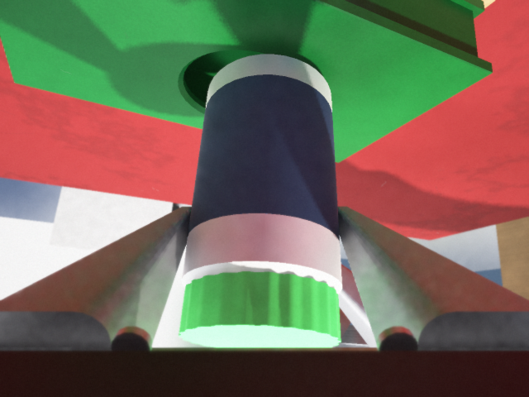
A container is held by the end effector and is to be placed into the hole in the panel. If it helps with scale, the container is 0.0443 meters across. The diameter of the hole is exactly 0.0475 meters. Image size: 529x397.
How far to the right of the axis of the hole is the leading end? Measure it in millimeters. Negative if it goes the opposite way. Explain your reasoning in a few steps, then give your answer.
Leading end at (269, 98), hole at (245, 93)
Gap along the axis ≈ 5.3 mm
Pushed straight in, it lands at (270, 86)
Its miss has a component of 24.3 px to the right
Scale that way ≈ 2.67 px/mm
Offset = 24.3 / 2.67 = 9.1 mm
=> 9.1
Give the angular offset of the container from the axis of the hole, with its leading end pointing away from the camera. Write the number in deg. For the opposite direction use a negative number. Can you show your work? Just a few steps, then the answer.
If it were straight, the container would be seen about 58° from end-on
It's seen about 48° from end-on
Its back end leans 58 - 48 = 10° nearer to the camera, so its leading end points further from the camera
=> 10
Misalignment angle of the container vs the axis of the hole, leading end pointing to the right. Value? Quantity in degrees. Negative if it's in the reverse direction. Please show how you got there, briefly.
Leading end at (269, 98)
50 mm back along its center line: (264, 224)
If it were straight, that would be at (260, 233)
The difference has a component of 2.0 px to the right
At about 3.18 px/mm, that's 2.0 / 3.18 = 0.6 mm
Its back end leans asin(0.6 / 50) = 1° that way, so its leading end points to the left
=> -1
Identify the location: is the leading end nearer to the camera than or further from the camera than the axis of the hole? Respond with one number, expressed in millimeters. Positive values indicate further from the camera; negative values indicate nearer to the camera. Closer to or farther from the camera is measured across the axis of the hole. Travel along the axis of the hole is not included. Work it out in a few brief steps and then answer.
Leading end at (269, 98), hole at (245, 93)
Gap along the axis ≈ 5.3 mm
Pushed straight in, it lands at (270, 86)
Its miss has a component of 10.0 px nearer to the camera
Scale that way ≈ 1.49 px/mm
Offset = 10.0 / 1.49 = 6.7 mm
=> -6.7
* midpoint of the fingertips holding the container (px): (264, 213)
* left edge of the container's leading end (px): (214, 94)
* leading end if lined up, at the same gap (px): (244, 106)
